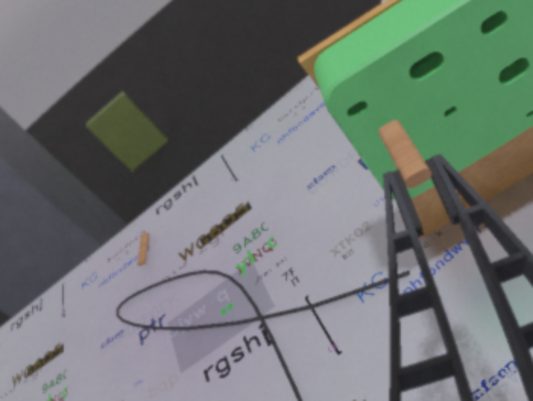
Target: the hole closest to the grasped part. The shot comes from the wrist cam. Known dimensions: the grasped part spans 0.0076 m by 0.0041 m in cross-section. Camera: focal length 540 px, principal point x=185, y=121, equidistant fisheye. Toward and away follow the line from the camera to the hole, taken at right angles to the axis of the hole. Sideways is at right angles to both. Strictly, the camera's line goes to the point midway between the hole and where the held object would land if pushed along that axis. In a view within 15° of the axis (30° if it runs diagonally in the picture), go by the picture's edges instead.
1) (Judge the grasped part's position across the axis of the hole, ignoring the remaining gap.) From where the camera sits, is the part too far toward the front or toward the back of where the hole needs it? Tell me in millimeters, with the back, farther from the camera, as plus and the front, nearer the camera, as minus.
-2.4 mm

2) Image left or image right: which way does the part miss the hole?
Image right

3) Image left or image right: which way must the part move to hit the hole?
Image left

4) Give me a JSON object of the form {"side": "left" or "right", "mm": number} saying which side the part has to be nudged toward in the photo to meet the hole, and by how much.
{"side": "left", "mm": 7.0}

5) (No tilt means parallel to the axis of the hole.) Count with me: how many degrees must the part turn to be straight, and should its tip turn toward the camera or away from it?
7.9 degrees, toward the camera.

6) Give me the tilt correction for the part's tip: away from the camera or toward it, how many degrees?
Toward the camera, 7.9°

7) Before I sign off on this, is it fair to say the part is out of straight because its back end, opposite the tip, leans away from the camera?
No

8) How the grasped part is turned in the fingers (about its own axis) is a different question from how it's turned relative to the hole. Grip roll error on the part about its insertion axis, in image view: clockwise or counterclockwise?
counterclockwise

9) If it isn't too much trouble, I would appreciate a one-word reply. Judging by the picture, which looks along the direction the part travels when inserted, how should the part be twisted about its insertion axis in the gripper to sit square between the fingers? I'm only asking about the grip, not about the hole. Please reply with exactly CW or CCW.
CW

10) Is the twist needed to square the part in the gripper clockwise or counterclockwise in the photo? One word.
clockwise
